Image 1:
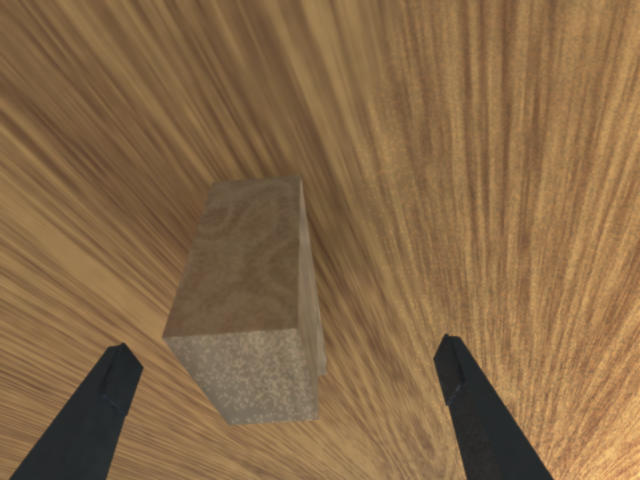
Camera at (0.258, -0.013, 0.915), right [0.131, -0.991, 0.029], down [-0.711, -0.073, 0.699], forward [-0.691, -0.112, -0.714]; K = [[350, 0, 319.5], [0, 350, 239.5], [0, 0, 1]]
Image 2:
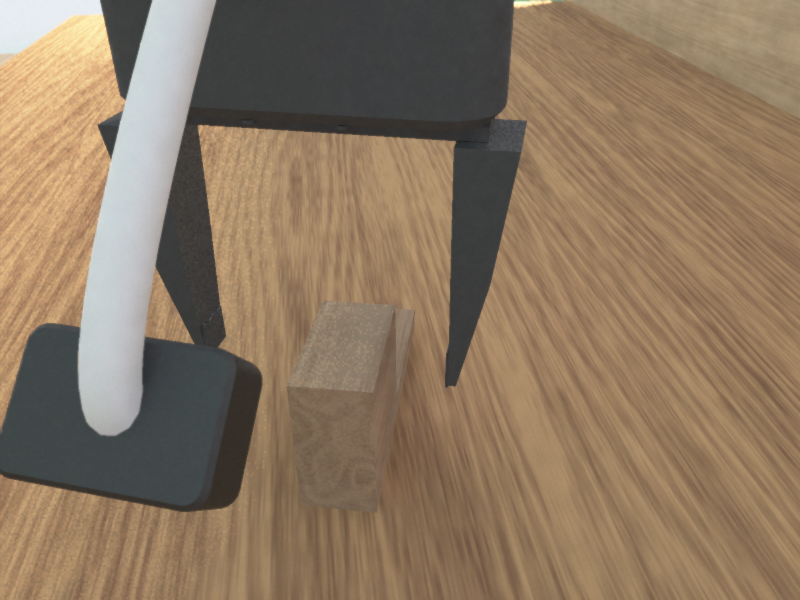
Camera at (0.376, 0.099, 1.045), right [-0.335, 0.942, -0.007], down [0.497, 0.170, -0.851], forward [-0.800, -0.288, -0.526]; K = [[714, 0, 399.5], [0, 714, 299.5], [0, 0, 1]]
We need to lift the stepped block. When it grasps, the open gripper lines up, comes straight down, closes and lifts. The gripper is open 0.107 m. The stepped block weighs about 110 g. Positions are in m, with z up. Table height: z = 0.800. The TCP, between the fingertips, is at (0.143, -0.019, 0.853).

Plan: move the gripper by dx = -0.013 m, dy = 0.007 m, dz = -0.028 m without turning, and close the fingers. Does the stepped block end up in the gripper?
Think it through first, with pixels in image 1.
Open fingertips: (147, 309) and (394, 303)
Their height above the table: 0.025 m
Way in: clear.
The fingers overlap it by 0.042 m from their tips.
Width at the pads: 0.035 m
Once gripped, the pads press on it head-on.
Weight: about 110 g
Center of mass: (272, 308), 0.003 m horizontally from the middle of where it's gripped
The pads can hold that.
Answer: Yes.

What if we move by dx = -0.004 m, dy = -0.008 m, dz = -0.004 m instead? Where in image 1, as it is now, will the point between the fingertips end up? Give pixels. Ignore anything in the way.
(309, 346)

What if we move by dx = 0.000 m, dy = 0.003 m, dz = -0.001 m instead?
(279, 347)

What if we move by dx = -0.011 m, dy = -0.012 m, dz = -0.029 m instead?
(315, 303)

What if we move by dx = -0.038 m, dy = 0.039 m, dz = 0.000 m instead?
(188, 393)

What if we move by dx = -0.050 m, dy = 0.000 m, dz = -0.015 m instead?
(282, 372)

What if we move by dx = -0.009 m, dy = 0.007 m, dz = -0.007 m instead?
(269, 344)

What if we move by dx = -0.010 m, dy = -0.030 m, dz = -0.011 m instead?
(360, 341)
